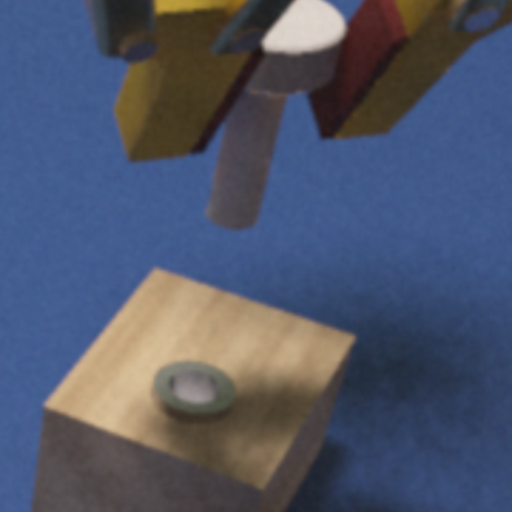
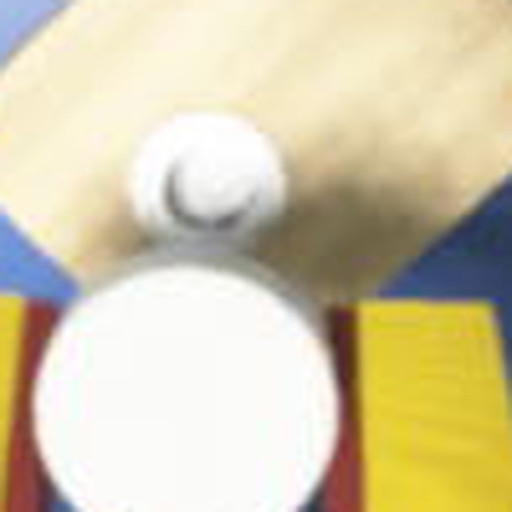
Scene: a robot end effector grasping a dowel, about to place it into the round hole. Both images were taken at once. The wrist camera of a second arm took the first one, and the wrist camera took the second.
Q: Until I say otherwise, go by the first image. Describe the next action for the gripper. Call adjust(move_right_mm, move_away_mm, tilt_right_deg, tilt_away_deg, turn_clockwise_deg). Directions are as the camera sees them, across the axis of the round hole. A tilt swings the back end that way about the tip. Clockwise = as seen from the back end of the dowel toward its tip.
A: adjust(0.0, 0.0, 0, 0, 0)
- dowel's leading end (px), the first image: x=232, y=215
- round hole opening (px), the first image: x=194, y=386
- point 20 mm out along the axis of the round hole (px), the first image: x=214, y=293
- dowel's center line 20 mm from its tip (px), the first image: x=257, y=102
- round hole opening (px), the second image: x=207, y=189
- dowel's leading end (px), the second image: x=198, y=284
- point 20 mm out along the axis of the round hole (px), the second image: x=202, y=238
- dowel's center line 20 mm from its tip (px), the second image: x=191, y=356
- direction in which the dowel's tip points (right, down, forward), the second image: [0.00, -0.25, 0.97]
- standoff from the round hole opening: 35.3 mm
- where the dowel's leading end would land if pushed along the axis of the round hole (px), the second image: x=208, y=189
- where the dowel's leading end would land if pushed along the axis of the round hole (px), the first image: x=194, y=386
